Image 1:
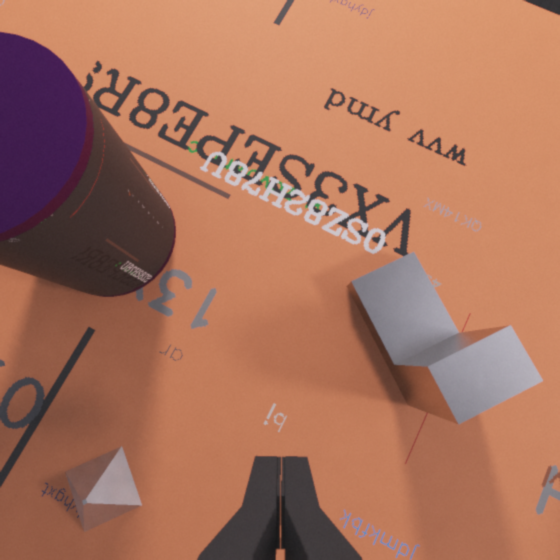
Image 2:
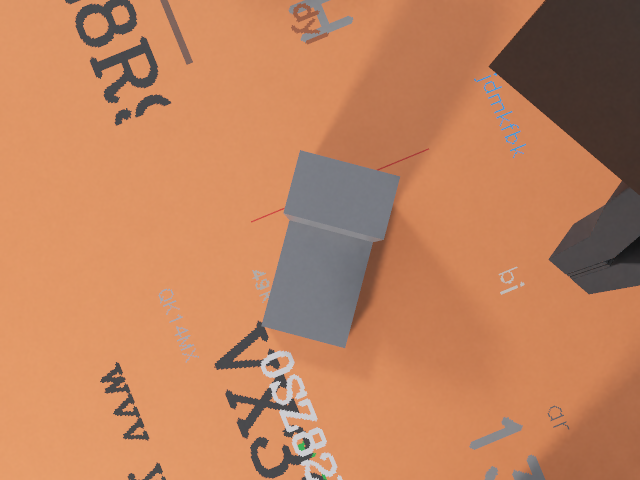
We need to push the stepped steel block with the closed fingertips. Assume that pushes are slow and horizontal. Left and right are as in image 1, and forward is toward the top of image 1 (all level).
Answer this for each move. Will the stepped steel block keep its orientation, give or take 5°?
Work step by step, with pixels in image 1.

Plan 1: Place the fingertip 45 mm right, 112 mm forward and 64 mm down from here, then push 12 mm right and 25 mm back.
Center of mass: (432, 348)
Path: (359, 235) to (381, 277)
The line of the push goes through the center of mass.
That leaves almost no lever to turn it.
Answer: Yes.
